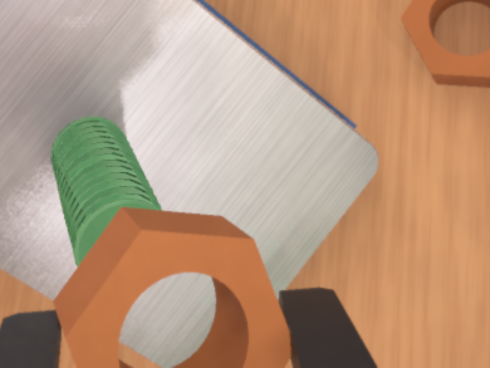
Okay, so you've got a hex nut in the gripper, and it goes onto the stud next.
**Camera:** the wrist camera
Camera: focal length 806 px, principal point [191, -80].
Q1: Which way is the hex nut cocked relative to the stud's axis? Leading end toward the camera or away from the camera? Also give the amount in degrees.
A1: Away, 15°
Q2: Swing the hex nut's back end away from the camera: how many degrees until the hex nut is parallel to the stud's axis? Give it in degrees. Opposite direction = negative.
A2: 15
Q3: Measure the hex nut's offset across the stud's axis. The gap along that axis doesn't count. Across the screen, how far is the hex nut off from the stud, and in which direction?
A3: 1.7 mm to the right
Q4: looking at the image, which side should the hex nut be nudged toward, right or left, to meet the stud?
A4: left
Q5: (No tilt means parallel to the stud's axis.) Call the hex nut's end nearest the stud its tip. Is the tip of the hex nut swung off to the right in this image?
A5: No.
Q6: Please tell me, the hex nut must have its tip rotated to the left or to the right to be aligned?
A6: To the right.
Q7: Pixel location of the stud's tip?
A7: [123, 246]
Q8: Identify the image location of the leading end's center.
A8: [158, 306]
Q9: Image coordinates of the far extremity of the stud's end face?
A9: [138, 283]
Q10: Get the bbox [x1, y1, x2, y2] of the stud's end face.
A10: [78, 203, 167, 288]
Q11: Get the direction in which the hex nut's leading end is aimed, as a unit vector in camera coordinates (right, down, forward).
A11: [-0.27, 0.13, 0.95]
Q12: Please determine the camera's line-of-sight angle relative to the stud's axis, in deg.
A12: 32°
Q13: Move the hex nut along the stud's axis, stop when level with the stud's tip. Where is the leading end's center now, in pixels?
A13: [132, 240]
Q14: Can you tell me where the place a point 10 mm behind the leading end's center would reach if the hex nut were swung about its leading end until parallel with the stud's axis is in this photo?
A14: [177, 354]
